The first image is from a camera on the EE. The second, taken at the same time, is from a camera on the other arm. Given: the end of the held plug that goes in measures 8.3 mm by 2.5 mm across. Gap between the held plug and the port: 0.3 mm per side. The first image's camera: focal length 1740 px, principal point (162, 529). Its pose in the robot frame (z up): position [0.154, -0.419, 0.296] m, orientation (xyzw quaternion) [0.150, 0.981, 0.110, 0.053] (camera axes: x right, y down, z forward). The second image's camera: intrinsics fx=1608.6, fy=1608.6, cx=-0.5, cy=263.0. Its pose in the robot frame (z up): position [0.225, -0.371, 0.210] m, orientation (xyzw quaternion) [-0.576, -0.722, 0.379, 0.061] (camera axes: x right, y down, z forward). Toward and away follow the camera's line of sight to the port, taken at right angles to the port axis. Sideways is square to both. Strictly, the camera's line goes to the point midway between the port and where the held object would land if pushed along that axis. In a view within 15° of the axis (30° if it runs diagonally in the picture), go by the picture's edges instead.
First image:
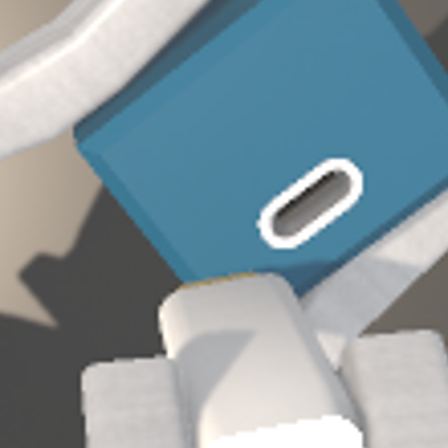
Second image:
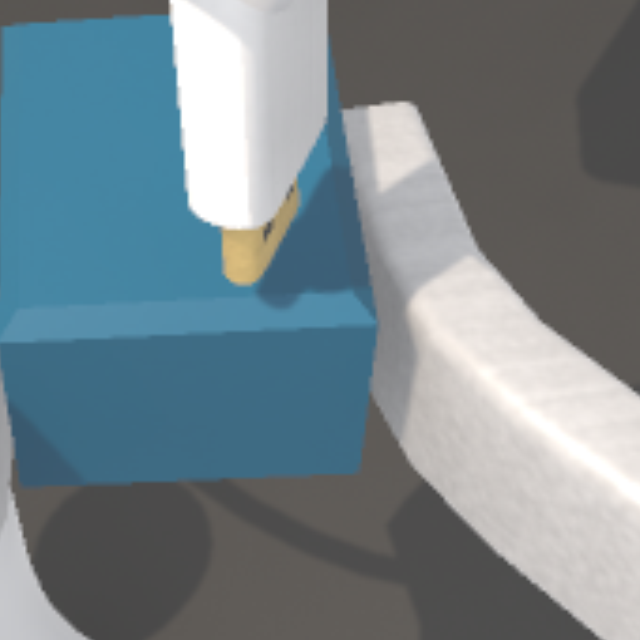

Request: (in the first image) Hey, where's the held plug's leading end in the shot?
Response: (219, 290)

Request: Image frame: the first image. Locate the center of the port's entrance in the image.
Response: (310, 204)

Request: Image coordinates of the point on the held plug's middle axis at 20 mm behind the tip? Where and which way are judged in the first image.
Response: (241, 351)

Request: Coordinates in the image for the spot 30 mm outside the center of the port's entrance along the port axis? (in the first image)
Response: (367, 305)

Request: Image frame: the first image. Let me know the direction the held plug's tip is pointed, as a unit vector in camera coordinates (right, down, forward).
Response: [-0.06, -0.38, 0.92]

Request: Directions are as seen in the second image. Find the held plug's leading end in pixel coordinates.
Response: (261, 239)

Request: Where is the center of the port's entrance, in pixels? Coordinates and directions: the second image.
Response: (244, 155)

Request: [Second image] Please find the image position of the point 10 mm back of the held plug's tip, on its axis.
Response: (256, 126)

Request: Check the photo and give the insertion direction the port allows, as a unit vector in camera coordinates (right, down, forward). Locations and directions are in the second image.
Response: [0.10, 0.64, 0.76]

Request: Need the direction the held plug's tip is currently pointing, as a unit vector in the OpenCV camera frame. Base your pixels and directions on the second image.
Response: [0.15, 0.66, 0.74]

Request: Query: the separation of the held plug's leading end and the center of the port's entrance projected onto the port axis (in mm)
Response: 4

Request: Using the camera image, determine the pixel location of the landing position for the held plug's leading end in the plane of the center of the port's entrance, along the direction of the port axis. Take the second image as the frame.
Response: (260, 279)

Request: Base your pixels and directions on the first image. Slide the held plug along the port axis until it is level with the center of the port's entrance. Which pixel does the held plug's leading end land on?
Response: (215, 277)

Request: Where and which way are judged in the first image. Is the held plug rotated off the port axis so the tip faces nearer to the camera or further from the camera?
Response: further

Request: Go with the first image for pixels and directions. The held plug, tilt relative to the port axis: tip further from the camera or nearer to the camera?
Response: further

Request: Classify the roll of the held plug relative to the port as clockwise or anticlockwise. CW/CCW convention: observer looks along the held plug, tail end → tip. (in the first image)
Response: clockwise

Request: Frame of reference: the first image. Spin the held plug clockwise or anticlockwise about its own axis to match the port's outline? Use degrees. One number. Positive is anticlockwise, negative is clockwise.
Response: +27

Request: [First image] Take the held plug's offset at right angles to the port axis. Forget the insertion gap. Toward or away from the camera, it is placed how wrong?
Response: Too far away from the camera

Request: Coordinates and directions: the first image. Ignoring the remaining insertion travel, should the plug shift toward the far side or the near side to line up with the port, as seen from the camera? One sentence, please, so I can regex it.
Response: It should shift toward the near side.

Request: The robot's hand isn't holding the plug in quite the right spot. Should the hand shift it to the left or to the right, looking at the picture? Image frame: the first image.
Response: It should shift it to the right.

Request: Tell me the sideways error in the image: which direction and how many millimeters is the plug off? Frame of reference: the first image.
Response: Left, 11 mm

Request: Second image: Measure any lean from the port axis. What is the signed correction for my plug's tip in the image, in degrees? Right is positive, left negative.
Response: -3°

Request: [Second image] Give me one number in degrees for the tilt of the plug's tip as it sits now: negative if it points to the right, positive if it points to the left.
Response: -3°

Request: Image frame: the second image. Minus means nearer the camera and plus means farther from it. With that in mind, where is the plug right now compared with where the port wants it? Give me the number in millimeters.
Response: -11 mm

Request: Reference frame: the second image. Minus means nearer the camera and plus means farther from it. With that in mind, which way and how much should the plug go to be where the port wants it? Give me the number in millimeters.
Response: +11 mm

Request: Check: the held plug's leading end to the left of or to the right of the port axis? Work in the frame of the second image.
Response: right

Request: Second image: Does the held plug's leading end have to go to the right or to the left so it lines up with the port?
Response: left
